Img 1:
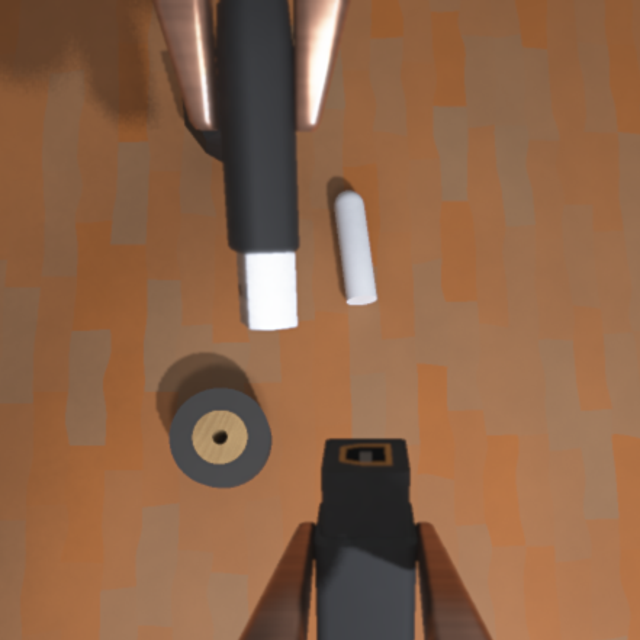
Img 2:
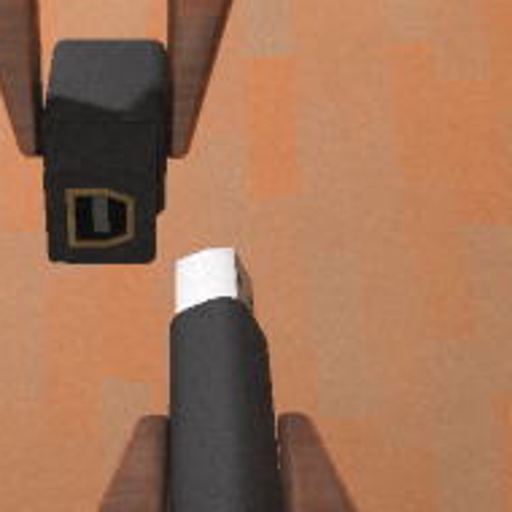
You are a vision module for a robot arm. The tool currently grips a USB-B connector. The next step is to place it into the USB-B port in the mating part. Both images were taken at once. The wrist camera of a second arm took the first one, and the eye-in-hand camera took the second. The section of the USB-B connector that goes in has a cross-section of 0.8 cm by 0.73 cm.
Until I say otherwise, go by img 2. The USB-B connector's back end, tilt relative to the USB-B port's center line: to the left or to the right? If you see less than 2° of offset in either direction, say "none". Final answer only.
none
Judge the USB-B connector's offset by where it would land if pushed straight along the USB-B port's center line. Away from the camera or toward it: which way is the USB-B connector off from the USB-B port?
toward
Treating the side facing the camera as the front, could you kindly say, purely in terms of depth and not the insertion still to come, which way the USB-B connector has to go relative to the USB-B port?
Toward the back
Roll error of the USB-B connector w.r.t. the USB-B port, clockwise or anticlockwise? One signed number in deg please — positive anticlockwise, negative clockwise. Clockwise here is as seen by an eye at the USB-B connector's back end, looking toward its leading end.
26
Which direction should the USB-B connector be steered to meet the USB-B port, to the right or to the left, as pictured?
It should be steered to the left.
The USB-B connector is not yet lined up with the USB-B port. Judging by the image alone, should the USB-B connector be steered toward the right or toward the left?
Toward the left
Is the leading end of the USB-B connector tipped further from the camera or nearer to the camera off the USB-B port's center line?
Further
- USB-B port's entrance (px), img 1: [365, 454]
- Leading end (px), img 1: [267, 324]
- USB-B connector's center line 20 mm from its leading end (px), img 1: [261, 196]
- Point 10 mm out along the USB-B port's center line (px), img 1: [365, 404]
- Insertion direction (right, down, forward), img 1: [0.00, 0.95, 0.30]
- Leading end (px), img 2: [216, 273]
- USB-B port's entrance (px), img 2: [100, 217]
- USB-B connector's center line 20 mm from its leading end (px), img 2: [220, 379]
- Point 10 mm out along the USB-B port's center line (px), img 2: [97, 259]
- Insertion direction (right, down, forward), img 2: [-0.02, -0.56, 0.83]
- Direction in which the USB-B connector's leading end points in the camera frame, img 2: [-0.01, -0.53, 0.85]
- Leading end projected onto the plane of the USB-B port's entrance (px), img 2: [210, 155]
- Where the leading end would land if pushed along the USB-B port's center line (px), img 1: [273, 477]
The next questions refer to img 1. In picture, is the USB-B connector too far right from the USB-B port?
No
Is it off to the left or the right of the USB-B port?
left
